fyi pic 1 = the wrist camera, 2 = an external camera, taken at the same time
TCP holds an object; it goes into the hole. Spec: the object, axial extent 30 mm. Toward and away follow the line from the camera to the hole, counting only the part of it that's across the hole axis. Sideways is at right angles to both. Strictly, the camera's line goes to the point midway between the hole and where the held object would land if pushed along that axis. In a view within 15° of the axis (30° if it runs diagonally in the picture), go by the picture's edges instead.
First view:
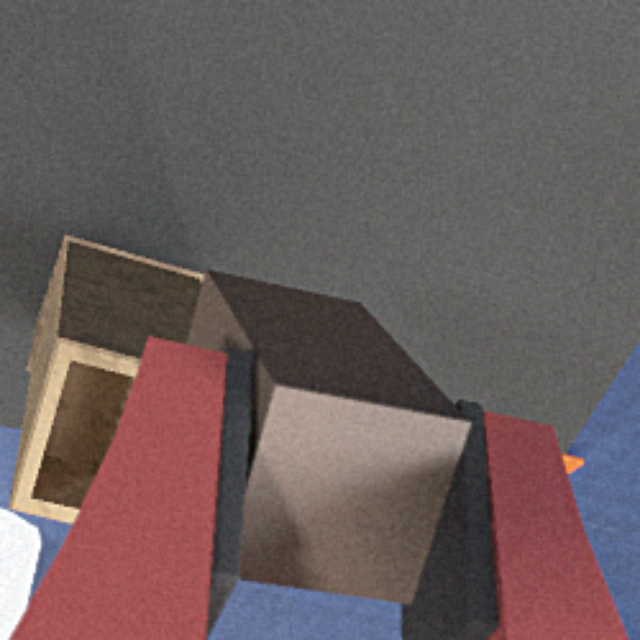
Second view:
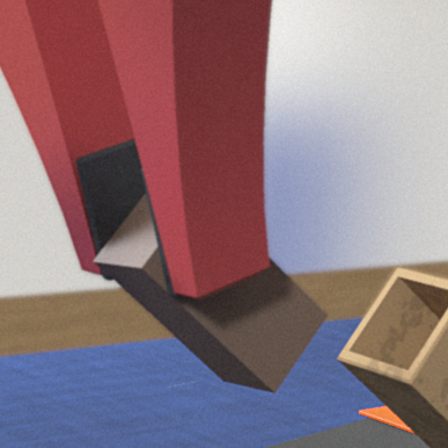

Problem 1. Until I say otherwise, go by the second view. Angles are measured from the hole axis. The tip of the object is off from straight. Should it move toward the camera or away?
away
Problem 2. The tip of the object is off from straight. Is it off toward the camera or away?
toward
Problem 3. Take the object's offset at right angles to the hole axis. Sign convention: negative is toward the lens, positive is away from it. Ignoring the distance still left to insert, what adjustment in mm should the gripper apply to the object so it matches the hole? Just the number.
-4
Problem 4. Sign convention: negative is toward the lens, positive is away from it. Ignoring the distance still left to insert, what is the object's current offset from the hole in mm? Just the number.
4
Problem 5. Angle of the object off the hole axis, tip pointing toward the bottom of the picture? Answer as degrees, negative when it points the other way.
0.7
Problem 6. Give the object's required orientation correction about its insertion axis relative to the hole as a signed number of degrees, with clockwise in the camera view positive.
3.0°
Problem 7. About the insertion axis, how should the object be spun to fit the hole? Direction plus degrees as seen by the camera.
CW 3.0°
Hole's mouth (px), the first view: (123, 448)
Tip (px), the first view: (263, 361)
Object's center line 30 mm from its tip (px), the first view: (345, 498)
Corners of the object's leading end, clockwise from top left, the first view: (206, 269), (360, 302), (317, 448), (166, 421)
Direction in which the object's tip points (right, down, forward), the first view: [-0.24, -0.33, 0.91]
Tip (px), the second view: (275, 348)
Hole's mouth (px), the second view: (402, 321)
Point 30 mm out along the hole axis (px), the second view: (291, 208)
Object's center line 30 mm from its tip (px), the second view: (147, 226)
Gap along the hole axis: 11 mm
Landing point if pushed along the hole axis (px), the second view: (318, 388)
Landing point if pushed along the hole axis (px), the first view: (249, 331)
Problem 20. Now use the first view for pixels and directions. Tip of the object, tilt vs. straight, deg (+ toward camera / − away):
4.7°
